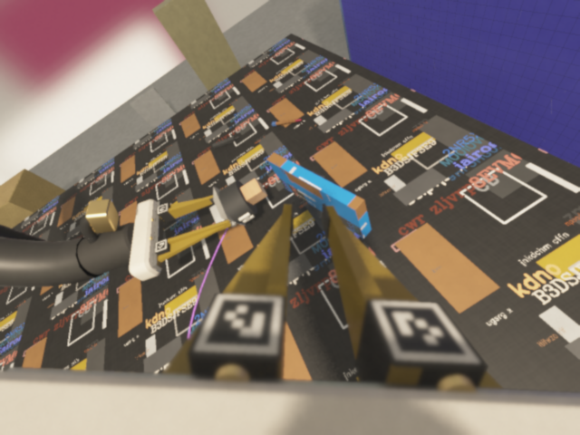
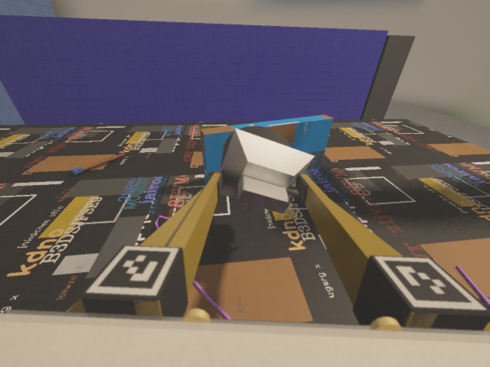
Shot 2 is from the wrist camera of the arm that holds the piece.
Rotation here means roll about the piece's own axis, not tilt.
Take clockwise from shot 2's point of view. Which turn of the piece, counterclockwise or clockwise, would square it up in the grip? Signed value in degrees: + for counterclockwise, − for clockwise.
19

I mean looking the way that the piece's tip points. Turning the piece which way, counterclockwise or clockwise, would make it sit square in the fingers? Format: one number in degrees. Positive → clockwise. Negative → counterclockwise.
-19

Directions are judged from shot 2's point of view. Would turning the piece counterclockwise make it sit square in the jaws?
yes
